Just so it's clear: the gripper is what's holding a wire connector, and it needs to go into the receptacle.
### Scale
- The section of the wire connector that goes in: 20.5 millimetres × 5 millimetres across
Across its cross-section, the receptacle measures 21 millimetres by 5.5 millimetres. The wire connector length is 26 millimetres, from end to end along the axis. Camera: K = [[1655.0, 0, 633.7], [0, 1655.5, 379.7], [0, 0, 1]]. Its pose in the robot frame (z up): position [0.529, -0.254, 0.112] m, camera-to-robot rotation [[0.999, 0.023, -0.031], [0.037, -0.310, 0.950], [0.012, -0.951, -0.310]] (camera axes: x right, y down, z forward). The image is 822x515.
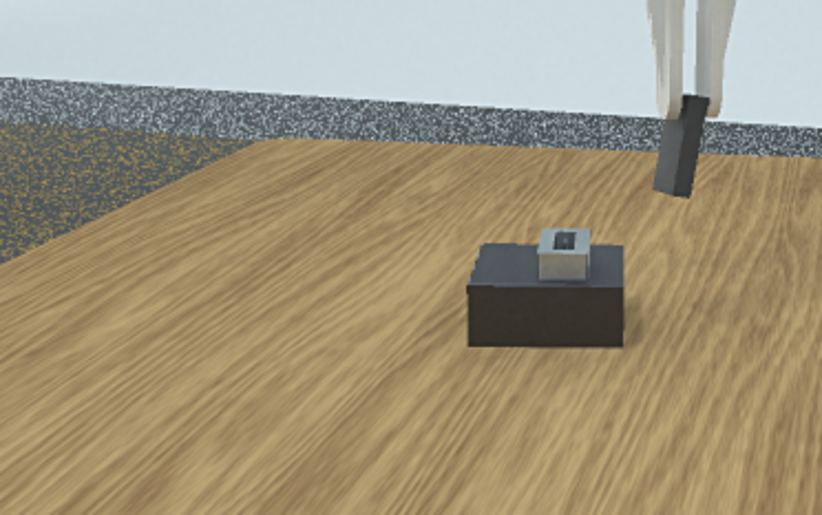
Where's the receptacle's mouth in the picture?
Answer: (564, 240)

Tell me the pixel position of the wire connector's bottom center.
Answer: (670, 194)

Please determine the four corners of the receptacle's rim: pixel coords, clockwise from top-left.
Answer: (555, 231), (576, 231), (573, 250), (552, 250)

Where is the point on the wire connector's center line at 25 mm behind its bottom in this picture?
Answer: (688, 97)

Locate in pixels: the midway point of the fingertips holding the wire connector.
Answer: (688, 117)

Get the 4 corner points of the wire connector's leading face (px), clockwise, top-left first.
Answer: (651, 189), (669, 192), (691, 199), (672, 195)

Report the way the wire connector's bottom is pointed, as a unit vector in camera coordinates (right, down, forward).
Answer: [-0.17, 0.97, 0.15]

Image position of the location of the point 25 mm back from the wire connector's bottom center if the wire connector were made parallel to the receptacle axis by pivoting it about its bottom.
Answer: (672, 96)

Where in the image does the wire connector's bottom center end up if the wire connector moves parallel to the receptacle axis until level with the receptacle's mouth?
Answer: (670, 242)

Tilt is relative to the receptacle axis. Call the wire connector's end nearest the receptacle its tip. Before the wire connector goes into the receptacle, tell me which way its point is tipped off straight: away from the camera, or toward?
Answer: Toward

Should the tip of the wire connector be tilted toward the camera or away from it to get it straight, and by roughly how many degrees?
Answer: Away from the camera, 9.4°

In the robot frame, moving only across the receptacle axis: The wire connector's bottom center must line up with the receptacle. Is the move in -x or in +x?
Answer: -x

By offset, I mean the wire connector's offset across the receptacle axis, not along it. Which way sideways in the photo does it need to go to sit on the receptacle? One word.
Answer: left

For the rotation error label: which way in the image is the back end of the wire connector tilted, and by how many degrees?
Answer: Right, 9.4°

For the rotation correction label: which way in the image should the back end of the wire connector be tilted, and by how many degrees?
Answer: Left, 9.4°

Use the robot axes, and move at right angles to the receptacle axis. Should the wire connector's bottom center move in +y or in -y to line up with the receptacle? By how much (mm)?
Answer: Can't tell exactly from this view: probably between 3.0 mm -y and 8.0 mm +y. I'd look again from closer, or from another side.

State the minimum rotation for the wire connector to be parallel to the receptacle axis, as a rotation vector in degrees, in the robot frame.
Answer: [10, -9, 0]

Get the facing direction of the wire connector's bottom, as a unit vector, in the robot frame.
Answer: [-0.16, -0.17, -0.97]

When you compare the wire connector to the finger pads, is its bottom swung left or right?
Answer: Left

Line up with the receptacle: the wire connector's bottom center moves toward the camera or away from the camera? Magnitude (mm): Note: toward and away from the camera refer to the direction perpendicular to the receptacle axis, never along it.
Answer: Unclear from this view: somewhere between 4.0 mm toward and 6.0 mm away. A closer look or another angle would help.

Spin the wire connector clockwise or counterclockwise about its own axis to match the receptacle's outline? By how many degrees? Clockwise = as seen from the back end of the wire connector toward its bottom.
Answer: Clockwise, 13.2 deg

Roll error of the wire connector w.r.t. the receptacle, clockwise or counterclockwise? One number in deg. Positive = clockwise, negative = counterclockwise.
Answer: -13.2
